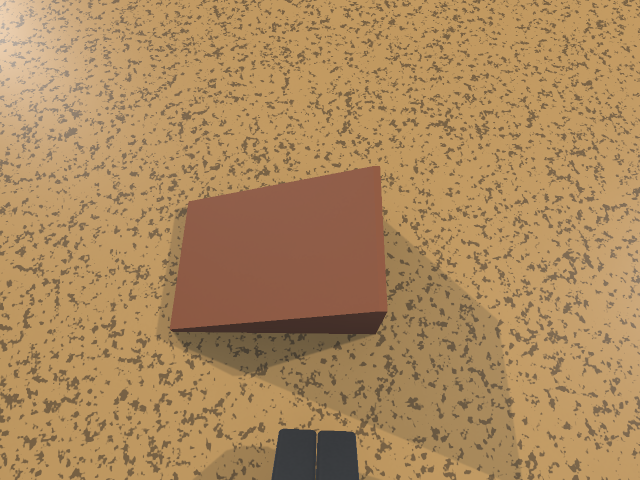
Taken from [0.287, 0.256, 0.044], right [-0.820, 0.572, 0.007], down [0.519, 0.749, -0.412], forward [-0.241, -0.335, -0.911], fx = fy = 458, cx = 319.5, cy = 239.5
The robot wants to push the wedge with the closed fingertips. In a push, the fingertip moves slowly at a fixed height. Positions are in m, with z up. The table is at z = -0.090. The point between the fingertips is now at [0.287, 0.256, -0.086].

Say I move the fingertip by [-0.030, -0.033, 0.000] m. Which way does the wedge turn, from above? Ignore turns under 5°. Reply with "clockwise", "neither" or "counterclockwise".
counterclockwise

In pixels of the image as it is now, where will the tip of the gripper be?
[336, 282]

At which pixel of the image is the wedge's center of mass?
[301, 256]
